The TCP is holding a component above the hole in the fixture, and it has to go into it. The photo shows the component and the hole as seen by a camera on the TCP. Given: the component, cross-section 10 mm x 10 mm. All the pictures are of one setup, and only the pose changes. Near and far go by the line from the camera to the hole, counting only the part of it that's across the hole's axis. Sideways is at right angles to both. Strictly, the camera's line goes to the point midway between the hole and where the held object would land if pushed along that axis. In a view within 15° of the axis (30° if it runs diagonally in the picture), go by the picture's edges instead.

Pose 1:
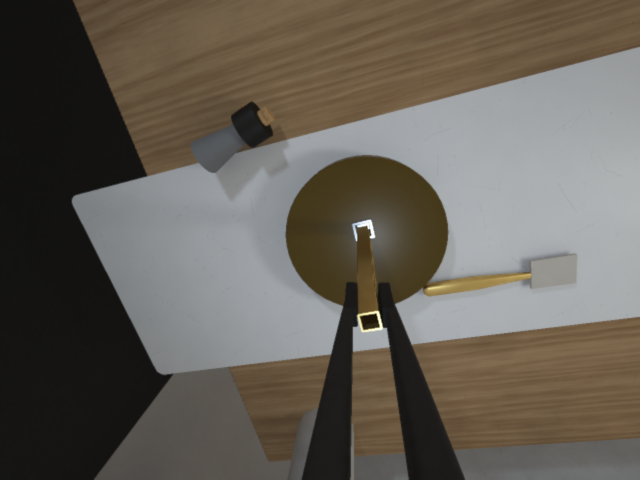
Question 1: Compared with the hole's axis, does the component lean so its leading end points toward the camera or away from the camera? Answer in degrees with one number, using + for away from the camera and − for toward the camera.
0
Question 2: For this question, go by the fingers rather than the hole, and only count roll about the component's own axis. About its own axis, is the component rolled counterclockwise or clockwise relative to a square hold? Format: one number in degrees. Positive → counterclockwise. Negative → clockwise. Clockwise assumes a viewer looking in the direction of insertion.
12
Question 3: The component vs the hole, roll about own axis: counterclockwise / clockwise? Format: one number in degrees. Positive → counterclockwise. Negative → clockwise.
0
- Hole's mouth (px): (363, 230)
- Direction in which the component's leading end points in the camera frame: [0.11, -0.34, 0.94]

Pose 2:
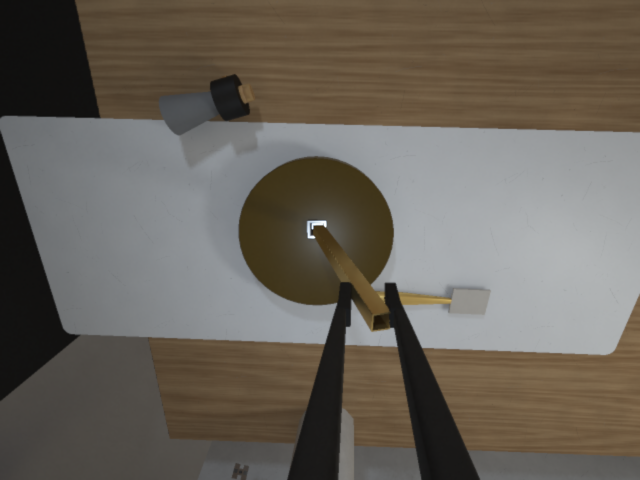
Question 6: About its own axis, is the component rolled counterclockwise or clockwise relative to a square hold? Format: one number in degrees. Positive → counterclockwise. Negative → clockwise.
-4
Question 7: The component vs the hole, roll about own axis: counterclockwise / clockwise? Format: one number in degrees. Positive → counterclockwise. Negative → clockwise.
0
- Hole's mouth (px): (316, 229)
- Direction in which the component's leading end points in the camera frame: [-0.22, -0.35, 0.91]

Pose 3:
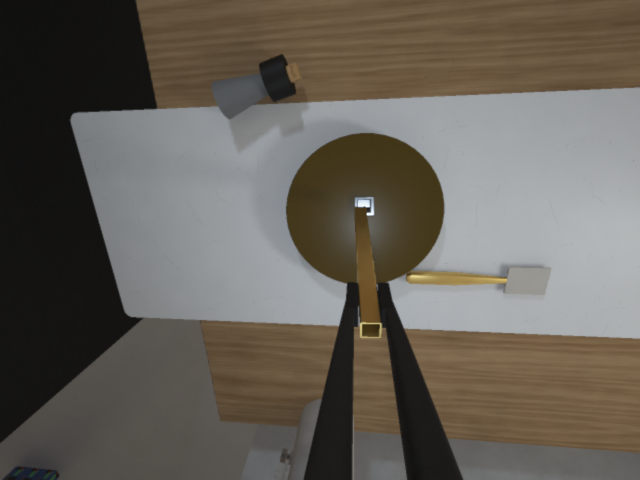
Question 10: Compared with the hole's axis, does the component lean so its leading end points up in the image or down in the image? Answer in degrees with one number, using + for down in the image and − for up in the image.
-10
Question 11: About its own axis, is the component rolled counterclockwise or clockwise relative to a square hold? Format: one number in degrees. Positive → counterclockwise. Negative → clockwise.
-1
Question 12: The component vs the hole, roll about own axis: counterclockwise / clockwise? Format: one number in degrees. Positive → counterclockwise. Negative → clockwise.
0
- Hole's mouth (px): (364, 206)
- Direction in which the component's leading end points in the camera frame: [0.08, -0.49, 0.87]

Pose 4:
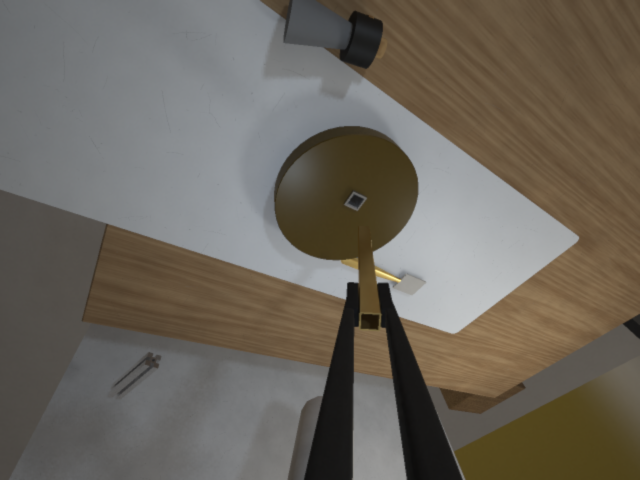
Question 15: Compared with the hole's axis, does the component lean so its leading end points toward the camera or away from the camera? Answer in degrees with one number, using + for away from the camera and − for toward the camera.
24
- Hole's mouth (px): (355, 201)
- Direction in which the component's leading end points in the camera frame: [0.11, -0.33, 0.94]

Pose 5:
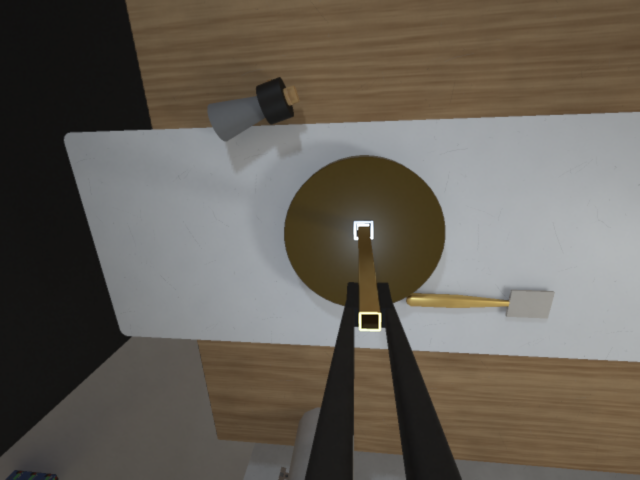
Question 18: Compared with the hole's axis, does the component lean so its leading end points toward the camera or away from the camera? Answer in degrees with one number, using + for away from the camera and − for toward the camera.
0
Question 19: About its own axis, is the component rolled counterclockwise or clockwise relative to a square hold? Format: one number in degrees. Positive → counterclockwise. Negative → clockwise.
0
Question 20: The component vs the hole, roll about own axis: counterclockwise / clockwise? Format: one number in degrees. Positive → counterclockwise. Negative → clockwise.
0
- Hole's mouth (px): (363, 230)
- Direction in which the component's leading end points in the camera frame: [0.11, -0.33, 0.94]

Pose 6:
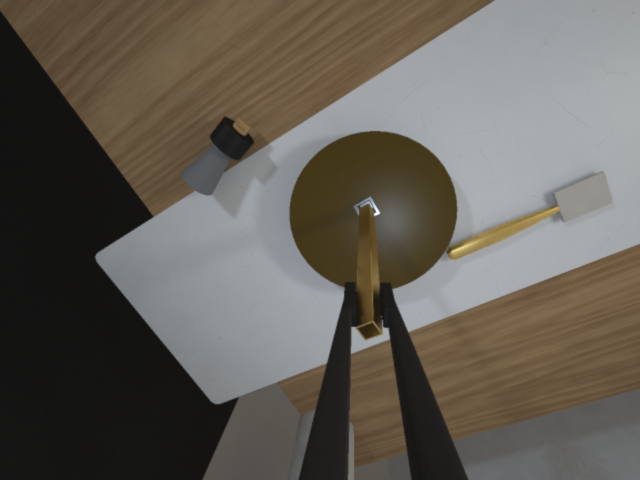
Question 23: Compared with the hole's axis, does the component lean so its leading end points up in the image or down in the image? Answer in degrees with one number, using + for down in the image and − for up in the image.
-11
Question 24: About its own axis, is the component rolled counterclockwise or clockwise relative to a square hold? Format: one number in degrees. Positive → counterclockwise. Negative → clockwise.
29
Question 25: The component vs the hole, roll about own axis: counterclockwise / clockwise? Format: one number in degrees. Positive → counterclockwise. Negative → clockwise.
1
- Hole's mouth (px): (366, 209)
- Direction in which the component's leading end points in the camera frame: [0.12, -0.50, 0.86]

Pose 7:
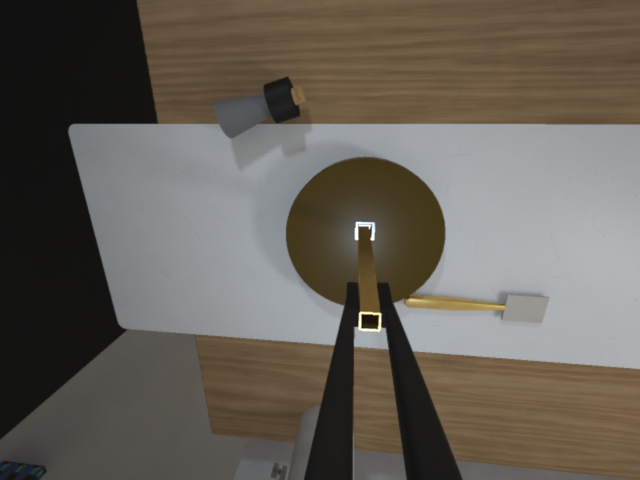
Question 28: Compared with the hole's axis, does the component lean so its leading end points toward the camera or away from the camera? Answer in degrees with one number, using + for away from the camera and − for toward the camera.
0
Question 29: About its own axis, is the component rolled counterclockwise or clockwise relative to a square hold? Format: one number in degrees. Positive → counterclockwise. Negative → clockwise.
-3
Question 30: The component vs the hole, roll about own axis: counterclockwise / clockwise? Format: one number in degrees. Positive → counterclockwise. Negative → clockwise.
-1
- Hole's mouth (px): (364, 231)
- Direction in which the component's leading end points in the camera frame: [0.11, -0.33, 0.94]

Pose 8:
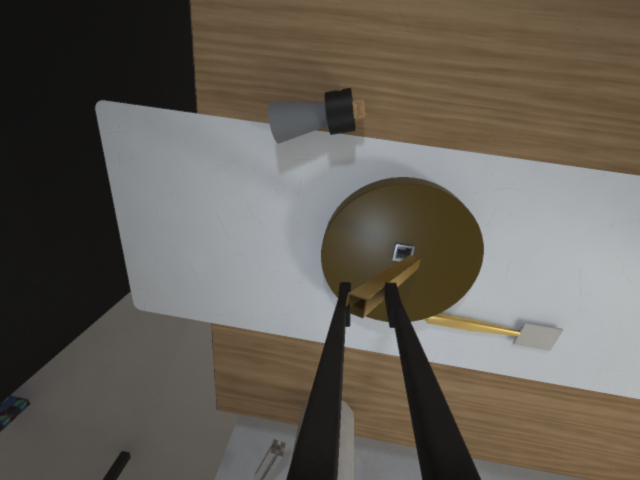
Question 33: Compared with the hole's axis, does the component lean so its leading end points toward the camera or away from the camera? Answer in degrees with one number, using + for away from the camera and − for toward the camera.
25
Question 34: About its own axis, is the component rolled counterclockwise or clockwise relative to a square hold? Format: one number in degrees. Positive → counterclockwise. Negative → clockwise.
-14
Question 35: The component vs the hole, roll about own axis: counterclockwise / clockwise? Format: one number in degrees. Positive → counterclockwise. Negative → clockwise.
0
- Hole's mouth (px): (403, 253)
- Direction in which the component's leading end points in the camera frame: [0.47, -0.09, 0.88]
